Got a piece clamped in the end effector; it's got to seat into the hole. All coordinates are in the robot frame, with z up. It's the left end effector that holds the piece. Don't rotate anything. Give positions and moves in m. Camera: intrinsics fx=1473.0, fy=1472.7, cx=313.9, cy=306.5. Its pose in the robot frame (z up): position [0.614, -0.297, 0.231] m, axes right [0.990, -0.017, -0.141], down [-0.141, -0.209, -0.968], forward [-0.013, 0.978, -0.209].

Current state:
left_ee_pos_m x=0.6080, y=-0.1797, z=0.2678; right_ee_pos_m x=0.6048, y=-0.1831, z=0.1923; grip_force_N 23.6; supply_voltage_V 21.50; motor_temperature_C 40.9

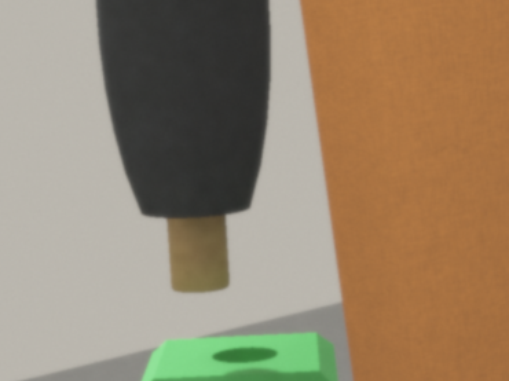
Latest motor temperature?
40.9 C
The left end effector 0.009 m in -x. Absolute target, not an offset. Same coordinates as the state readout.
x=0.5990, y=-0.1797, z=0.2678
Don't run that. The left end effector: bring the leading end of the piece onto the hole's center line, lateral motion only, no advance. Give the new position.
x=0.6113, y=-0.1807, z=0.2675
